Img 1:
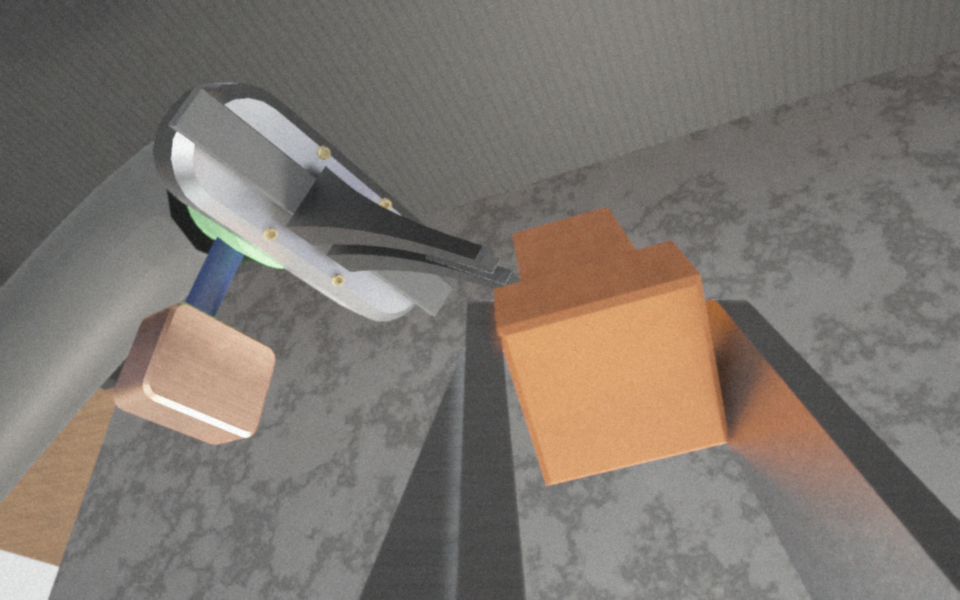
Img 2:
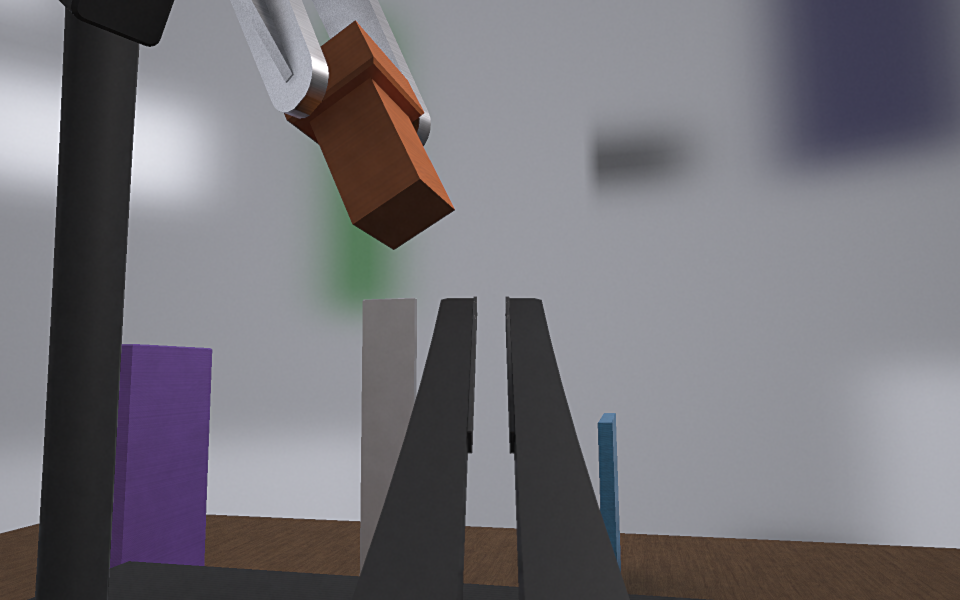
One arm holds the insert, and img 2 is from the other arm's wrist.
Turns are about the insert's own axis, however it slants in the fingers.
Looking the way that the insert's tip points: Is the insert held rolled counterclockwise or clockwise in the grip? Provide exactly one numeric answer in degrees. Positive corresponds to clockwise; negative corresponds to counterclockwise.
-16

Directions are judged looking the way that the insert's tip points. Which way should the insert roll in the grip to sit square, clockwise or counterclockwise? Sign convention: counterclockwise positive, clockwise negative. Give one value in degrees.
-16

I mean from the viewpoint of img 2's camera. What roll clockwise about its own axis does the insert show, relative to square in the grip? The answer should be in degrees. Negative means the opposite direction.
16

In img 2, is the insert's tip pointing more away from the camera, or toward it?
Toward

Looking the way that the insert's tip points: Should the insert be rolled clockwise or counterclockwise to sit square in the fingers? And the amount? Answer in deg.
Clockwise, 16 degrees
